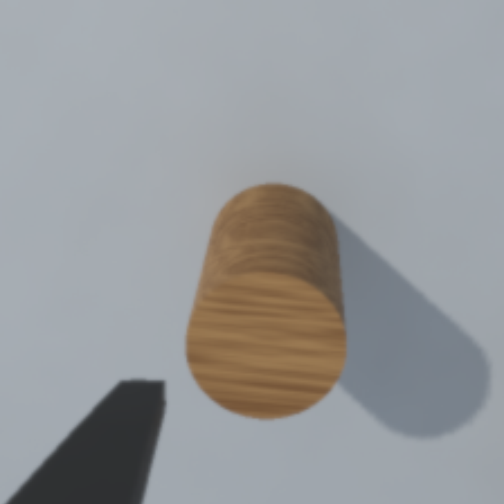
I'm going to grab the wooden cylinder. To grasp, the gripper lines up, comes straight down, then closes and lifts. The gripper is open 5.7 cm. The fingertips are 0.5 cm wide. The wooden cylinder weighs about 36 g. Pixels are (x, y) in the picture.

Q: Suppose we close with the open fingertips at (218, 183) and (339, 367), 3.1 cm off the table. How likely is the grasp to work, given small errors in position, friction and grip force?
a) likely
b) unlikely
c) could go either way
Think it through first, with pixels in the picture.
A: Way in: clear.
The fingers overlap it by 3.1 cm from their tips.
Width at the pads: 3.4 cm
Once gripped, the pads press on it head-on.
Weight: about 36 g
Center of mass: (270, 289), 0.4 cm horizontally from the middle of where it's gripped
The pads can hold that.
Answer: a
